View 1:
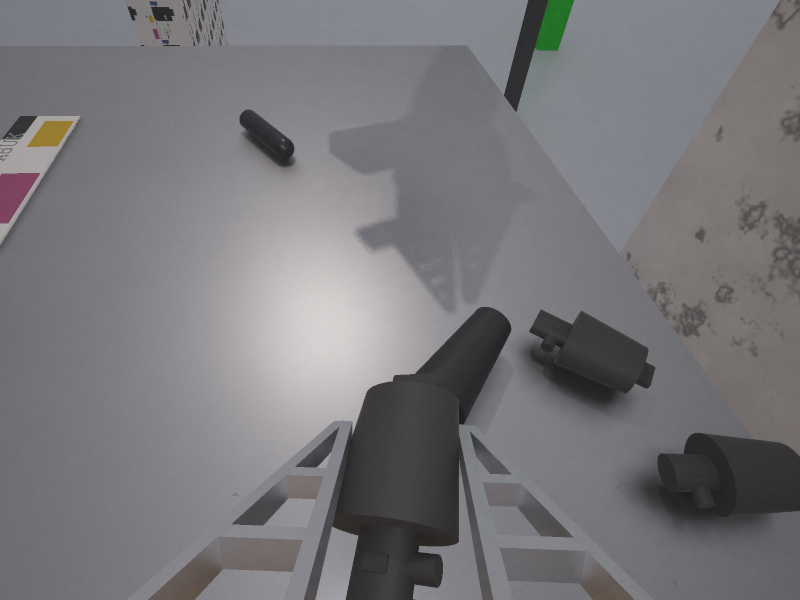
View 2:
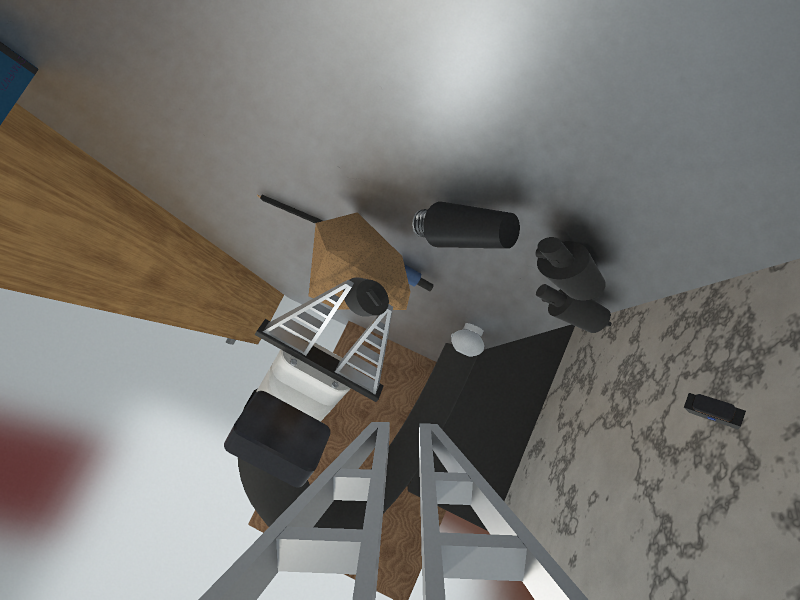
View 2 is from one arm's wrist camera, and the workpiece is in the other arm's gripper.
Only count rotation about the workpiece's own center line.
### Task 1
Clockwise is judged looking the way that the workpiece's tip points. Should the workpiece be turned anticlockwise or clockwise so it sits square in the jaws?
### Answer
clockwise
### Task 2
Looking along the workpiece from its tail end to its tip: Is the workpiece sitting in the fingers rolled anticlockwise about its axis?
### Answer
yes
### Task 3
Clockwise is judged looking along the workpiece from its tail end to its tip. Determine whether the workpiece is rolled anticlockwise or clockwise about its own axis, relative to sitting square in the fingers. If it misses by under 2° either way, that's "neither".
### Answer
anticlockwise
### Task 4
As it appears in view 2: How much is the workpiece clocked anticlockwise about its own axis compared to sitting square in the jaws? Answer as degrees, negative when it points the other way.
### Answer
-22
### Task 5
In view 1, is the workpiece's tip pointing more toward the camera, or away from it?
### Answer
away
